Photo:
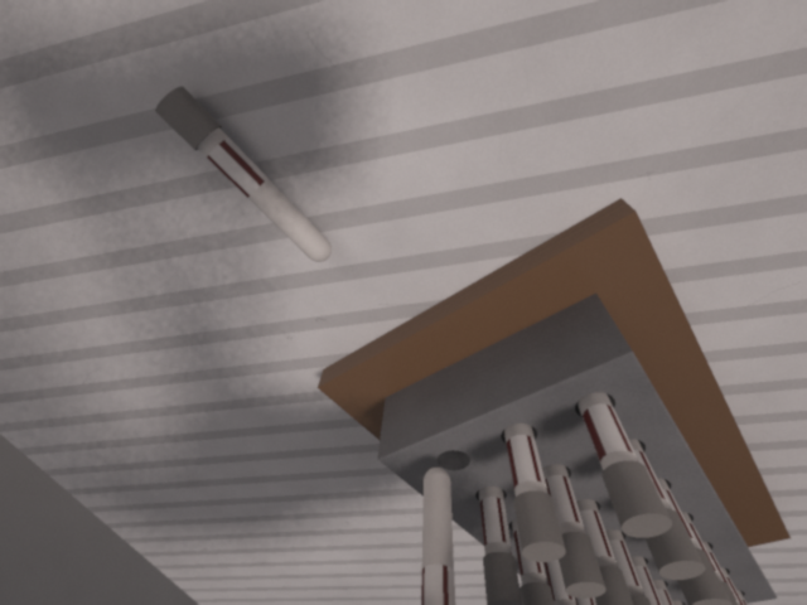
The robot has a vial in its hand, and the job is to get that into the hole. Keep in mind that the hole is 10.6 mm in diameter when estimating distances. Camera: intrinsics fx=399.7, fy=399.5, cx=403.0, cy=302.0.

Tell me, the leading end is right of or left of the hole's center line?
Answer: Left

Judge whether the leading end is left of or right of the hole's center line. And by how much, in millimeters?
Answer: Left, 5.3 mm

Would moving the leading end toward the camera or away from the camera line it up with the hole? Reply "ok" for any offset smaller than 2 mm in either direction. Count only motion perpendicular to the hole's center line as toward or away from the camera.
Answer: ok

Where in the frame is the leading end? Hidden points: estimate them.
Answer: x=436, y=469

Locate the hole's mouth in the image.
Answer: x=453, y=460

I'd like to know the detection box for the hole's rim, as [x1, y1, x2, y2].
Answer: [436, 450, 470, 470]

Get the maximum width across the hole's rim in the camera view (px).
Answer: 33 px

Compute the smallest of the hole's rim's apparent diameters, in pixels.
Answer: 20 px

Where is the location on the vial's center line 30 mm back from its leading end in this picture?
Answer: x=438, y=579

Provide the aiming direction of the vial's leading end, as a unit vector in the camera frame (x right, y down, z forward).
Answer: [0.06, -0.56, 0.83]

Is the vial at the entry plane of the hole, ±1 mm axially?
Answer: No

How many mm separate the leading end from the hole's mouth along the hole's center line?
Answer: 3.9 mm

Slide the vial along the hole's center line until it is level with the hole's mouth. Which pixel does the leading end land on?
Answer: x=436, y=458

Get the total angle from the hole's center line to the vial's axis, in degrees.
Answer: 0°
